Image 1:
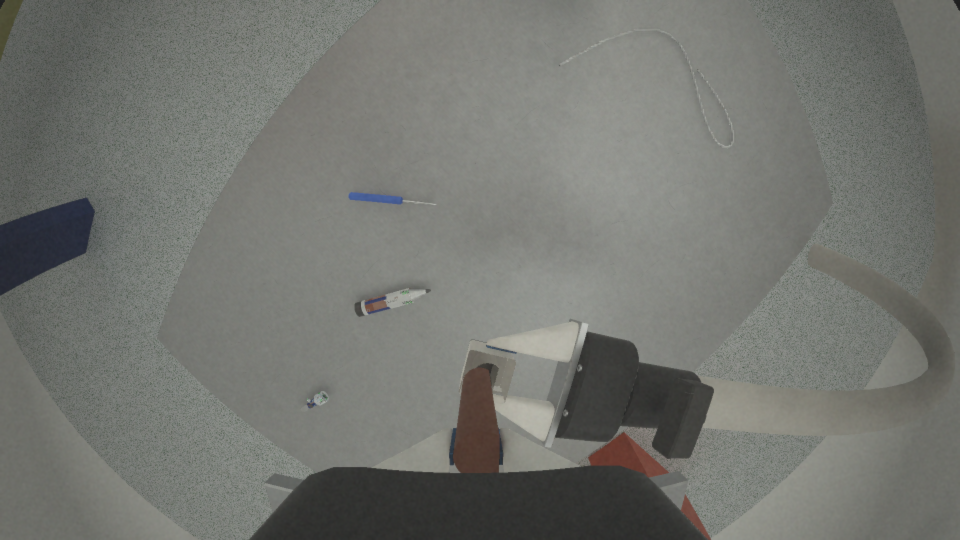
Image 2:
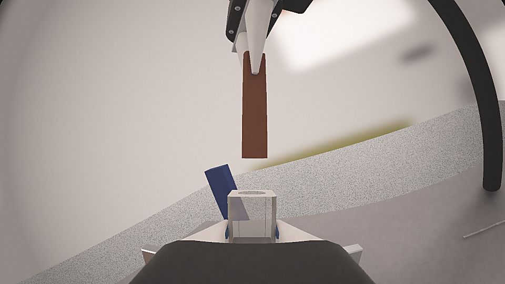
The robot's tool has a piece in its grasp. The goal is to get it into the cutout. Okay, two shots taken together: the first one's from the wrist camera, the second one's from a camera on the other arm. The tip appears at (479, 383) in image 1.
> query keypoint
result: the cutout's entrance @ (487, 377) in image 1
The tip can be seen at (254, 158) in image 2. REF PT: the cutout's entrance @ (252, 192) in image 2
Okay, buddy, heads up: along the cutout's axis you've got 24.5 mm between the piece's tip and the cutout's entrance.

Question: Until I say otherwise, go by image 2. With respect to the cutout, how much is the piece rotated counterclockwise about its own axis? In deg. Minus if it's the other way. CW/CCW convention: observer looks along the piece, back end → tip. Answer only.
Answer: 15
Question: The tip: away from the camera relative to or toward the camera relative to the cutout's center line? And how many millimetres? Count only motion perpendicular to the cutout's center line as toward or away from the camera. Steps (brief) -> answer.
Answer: Image 2: tip at (254, 158), cutout at (252, 192)
Image 1: tip at (479, 383), cutout at (487, 377)
Let g be the gap along the axis, d the offset away from image 2's camera, and s the offset to the right in image 2
s ≈ 1.8 mm
In image 2 it looks 25.1 mm out along the axis: 0.99 g + 0.16 d = 25.1
In image 1 it looks -4.9 mm across the axis (right is positive): -0.93 d + 0.38 s = -4.9
Solving: g = 24.4 mm, d = 6.0 mm
So: 6.0 mm away
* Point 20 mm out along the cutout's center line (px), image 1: (488, 386)
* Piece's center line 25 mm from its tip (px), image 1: (479, 397)
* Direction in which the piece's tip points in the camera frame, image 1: [-0.01, 0.03, 1.00]
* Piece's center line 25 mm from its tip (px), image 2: (254, 124)
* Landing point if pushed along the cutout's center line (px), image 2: (254, 191)
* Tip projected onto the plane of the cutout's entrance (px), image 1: (478, 372)
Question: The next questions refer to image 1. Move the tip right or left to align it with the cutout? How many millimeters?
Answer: 5.0 mm right
